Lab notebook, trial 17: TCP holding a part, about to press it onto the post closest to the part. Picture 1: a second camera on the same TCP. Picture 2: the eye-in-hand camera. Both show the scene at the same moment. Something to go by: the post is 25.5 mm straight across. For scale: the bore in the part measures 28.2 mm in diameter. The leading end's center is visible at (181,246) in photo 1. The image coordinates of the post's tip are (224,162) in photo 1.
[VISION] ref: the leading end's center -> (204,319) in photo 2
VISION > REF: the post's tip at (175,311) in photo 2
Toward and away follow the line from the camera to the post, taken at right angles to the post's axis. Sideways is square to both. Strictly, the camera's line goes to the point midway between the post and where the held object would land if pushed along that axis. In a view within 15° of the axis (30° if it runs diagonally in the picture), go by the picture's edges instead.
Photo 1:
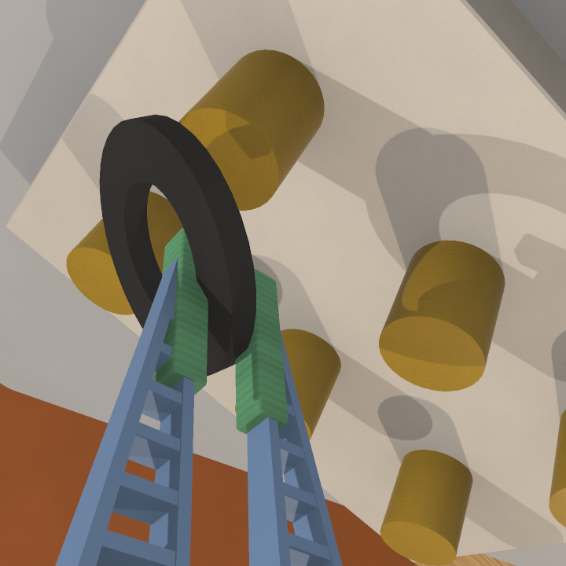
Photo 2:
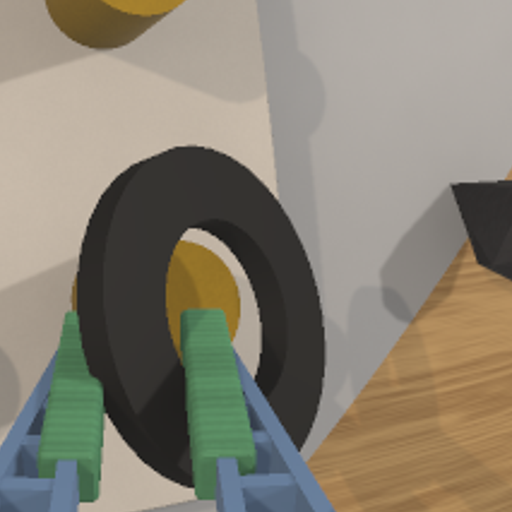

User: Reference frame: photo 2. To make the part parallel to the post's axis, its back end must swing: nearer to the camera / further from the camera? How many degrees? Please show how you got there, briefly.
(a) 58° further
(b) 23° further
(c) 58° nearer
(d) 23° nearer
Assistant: Leading end at (204,319)
10 mm back along its center line: (259,307)
If it were straight, that would be at (232,326)
The difference has a component of 25.2 px further from the camera
At about 6.47 px/mm, that's 25.2 / 6.47 = 3.9 mm
Its back end leans asin(3.9 / 10) = 23° that way, so its leading end points nearer to the camera
Answer: d

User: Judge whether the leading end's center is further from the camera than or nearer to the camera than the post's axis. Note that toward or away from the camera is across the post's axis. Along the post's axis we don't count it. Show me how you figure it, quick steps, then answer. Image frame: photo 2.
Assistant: Photo 2: leading end at (204,319), post at (175,311)
Photo 1: leading end at (181,246), post at (224,162)
Let g be the gap along the axis, d the offset away from photo 2's camera, and s the offset downward in photo 2
s ≈ 0.1 mm
In photo 2 it looks 4.5 mm out along the axis: 0.36 g + 0.93 d = 4.5
In photo 1 it looks 17.9 mm out along the axis: 0.68 g - 0.32 d - 0.65 s = 17.9
Solving: g = 24.3 mm, d = -4.6 mm
Answer: Nearer

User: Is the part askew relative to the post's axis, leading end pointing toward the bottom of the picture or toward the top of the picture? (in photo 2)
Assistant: Down
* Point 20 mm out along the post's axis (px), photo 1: (179,215)
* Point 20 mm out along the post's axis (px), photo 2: (220,323)
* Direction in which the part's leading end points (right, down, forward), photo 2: [-0.71, 0.30, 0.64]
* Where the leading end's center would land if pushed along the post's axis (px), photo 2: (153,304)
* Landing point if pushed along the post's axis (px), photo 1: (234,179)

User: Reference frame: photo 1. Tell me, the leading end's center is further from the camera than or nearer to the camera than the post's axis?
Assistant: Further

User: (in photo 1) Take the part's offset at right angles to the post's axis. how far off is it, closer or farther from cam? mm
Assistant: farther, 2.0 mm
